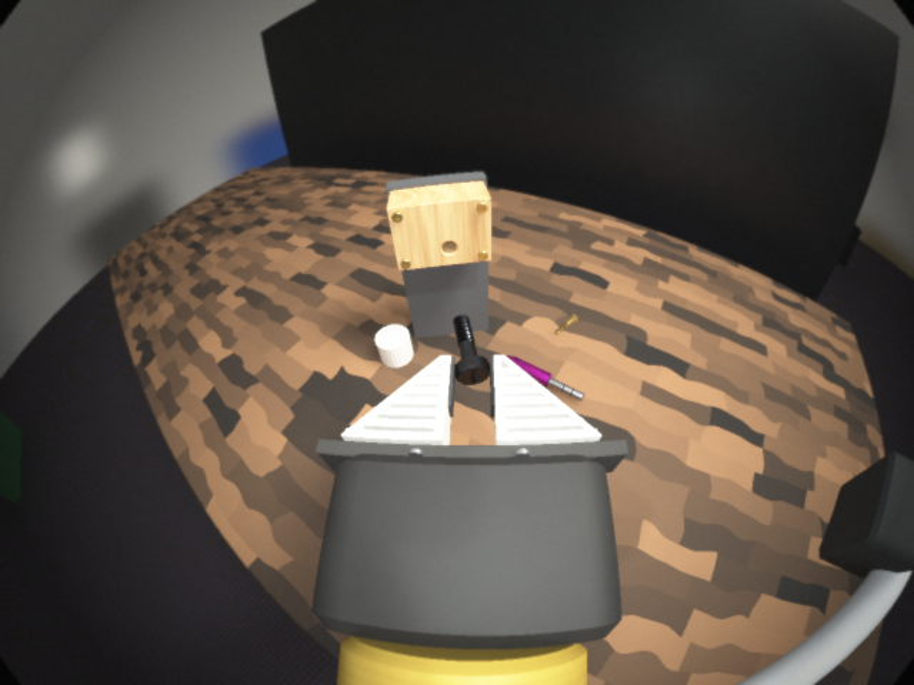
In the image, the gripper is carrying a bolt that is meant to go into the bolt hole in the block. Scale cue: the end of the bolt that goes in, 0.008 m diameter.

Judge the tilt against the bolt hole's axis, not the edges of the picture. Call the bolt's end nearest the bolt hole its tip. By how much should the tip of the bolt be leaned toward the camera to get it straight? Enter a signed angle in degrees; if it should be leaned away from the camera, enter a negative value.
-6°
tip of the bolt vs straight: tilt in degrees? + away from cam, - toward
-6°
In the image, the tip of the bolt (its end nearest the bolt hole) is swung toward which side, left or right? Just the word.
left
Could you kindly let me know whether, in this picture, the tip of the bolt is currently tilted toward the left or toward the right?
The tip is tilted toward the left.
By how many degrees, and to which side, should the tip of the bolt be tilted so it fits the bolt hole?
3° to the right
